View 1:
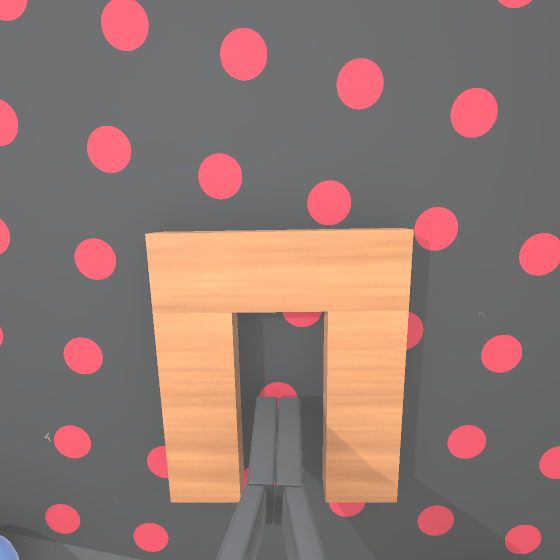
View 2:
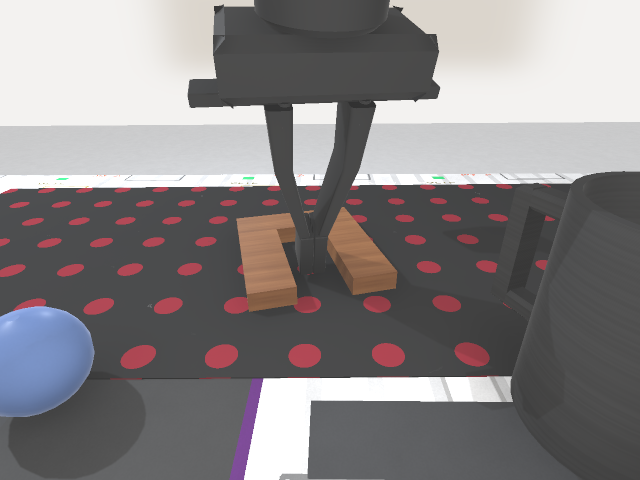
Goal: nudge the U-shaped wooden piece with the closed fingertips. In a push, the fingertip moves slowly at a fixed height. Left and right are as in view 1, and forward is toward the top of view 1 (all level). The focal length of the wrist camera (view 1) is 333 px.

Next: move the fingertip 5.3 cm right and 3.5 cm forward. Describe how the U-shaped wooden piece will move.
It slides, and turns counterclockwise by about 25° (seen from above).
